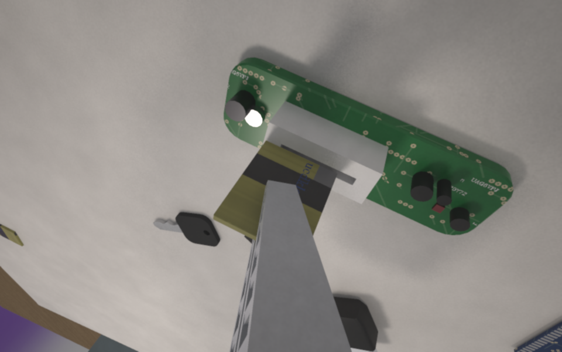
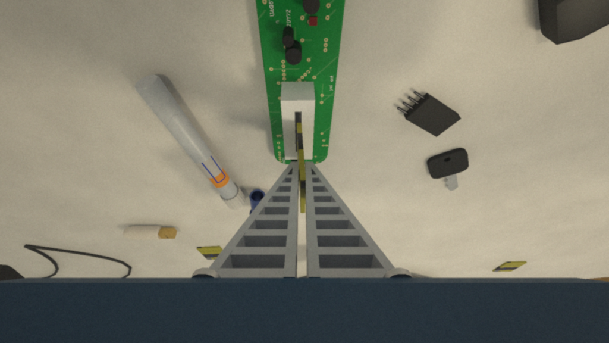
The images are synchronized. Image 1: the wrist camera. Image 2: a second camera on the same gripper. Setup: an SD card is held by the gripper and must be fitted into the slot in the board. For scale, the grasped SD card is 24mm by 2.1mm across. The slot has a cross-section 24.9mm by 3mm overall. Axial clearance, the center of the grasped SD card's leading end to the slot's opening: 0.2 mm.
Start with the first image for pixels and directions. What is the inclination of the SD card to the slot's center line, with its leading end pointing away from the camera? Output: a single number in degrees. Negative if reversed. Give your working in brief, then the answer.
If it were straight, the SD card would be seen about 41° from end-on
It's seen about 43° from end-on
Its back end leans 43 - 41 = 2° farther from the camera, so its leading end points closer to the camera
=> -2

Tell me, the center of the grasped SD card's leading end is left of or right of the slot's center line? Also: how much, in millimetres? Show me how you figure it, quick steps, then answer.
Leading end at (300, 158), slot at (316, 164)
Gap along the axis ≈ 0.2 mm
Pushed straight in, it lands at (300, 158)
Its miss has a component of 17.2 px left
Scale that way ≈ 3.28 px/mm
Offset = 17.2 / 3.28 = 5.2 mm
=> Left, 5.2 mm

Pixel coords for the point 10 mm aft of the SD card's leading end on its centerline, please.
(289, 179)

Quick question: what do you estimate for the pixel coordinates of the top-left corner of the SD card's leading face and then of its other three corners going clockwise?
(266, 139), (337, 173), (335, 177), (264, 144)

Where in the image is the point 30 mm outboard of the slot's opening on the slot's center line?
(282, 238)

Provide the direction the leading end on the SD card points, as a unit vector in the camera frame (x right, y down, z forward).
[0.37, -0.64, 0.68]

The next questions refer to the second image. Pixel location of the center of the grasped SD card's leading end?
(299, 141)

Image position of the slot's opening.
(298, 133)

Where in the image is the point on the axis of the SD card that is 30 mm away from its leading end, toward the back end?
(302, 194)

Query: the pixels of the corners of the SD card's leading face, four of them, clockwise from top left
(296, 122), (301, 122), (301, 158), (297, 158)

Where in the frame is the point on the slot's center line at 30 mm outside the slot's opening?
(298, 185)

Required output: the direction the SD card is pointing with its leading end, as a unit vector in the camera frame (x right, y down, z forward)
[-0.05, -0.78, 0.63]

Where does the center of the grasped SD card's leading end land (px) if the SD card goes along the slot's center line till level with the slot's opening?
(299, 141)
